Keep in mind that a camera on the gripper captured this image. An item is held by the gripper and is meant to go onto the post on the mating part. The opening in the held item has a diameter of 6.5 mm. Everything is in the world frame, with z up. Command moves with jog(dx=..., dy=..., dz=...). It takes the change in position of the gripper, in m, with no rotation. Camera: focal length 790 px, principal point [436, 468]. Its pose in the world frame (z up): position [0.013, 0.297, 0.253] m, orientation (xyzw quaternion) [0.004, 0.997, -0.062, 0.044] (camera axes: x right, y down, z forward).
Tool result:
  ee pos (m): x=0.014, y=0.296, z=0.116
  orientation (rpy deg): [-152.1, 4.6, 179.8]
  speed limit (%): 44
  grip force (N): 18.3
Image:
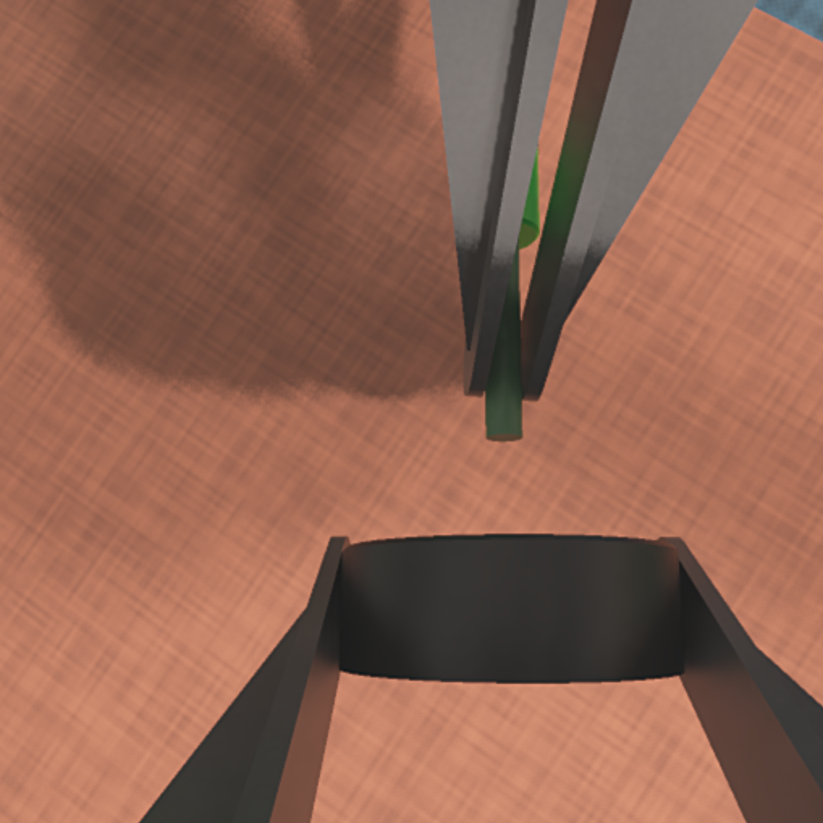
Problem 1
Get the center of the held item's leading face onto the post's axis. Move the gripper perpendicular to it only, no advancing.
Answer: jog(dx=0.000, dy=0.000, dz=0.000)

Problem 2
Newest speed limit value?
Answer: 44%
